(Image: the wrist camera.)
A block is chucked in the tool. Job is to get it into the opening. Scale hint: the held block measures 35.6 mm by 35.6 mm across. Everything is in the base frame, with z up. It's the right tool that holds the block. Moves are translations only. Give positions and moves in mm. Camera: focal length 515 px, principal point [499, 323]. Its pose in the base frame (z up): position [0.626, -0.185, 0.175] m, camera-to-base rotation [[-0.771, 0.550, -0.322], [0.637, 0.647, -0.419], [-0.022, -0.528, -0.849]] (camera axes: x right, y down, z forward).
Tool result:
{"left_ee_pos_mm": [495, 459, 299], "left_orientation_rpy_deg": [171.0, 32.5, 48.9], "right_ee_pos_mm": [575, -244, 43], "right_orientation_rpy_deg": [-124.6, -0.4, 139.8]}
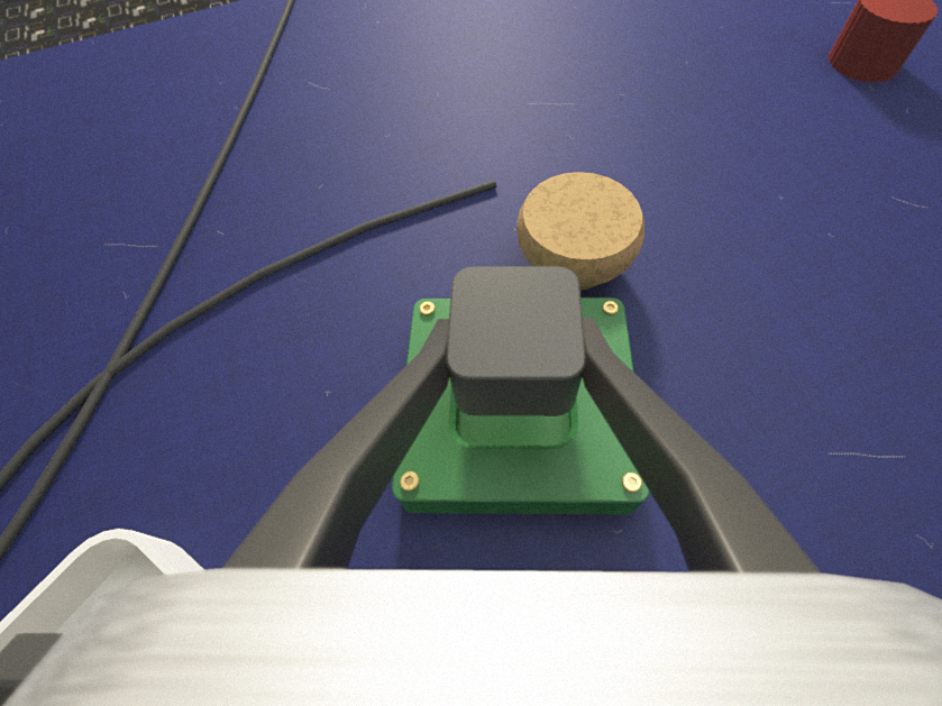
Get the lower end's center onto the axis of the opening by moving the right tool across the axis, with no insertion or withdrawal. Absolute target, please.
[576, -244, 43]
